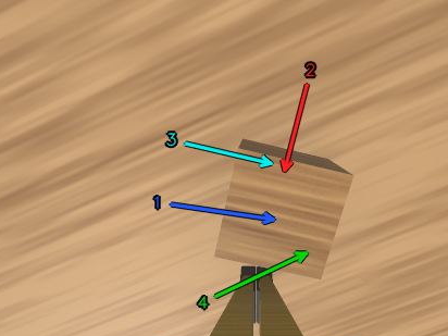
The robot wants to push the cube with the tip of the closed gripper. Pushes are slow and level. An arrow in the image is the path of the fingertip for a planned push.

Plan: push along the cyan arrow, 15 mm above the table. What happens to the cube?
It slides, and turns clockwise by about 20° (seen from above).

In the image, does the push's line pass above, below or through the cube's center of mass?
Above it

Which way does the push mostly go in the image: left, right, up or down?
right

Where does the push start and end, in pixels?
From (186, 143) to (270, 163)
